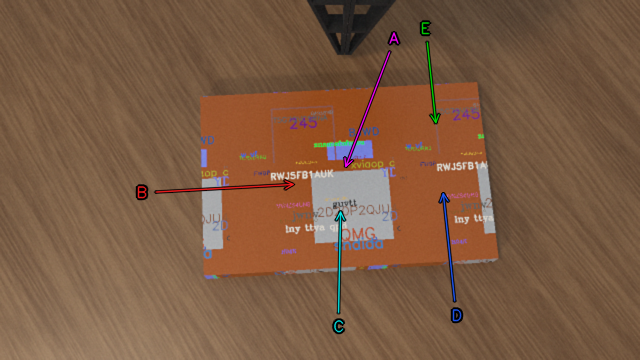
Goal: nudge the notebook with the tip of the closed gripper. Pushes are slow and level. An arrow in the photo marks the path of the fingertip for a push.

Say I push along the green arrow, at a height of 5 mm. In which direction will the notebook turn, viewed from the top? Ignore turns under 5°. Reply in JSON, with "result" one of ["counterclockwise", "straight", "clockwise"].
{"result": "clockwise"}
